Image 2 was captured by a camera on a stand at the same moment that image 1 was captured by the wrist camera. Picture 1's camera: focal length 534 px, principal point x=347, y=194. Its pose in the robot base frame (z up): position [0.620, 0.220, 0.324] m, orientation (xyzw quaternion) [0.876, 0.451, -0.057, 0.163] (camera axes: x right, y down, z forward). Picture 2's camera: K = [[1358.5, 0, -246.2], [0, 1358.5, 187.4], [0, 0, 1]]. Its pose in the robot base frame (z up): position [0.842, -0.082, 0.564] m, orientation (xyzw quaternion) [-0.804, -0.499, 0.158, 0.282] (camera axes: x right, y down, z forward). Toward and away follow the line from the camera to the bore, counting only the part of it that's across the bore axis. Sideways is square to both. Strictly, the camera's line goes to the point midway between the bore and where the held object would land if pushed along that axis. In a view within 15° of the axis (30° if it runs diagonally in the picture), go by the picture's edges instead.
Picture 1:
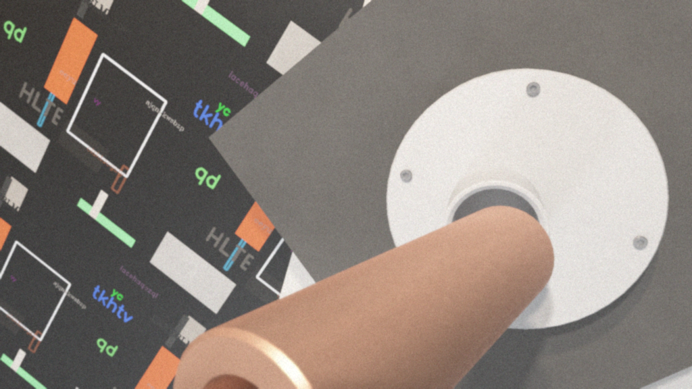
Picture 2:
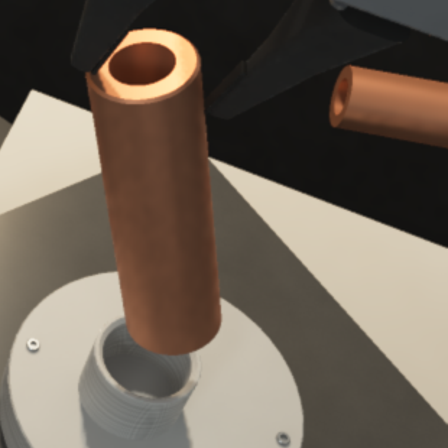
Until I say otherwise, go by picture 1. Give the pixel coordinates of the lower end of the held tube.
x=502, y=254
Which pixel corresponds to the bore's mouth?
x=494, y=232
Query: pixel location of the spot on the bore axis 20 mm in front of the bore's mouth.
x=495, y=248
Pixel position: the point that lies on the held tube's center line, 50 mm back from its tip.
x=444, y=296
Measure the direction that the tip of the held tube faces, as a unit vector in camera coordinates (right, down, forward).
[0.55, -0.13, 0.82]
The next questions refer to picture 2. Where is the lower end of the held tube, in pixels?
x=173, y=318
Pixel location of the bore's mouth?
x=148, y=356
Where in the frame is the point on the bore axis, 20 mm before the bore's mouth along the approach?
x=161, y=328
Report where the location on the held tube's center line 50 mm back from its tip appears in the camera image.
x=162, y=227
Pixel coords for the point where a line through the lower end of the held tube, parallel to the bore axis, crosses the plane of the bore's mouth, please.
x=154, y=356
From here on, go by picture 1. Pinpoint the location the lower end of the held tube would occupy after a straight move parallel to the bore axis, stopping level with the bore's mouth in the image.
x=501, y=231
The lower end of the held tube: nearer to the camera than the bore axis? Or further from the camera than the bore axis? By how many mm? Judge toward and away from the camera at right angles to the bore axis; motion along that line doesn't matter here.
0 mm
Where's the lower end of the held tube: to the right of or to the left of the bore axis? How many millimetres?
Right, 2 mm
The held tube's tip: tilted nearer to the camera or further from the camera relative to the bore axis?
Further
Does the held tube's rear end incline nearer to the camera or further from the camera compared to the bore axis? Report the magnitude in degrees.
Nearer, 7°
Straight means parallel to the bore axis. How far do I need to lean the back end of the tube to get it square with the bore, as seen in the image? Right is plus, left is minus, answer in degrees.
18°
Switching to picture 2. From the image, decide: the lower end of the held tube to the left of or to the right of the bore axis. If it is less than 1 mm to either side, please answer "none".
Right
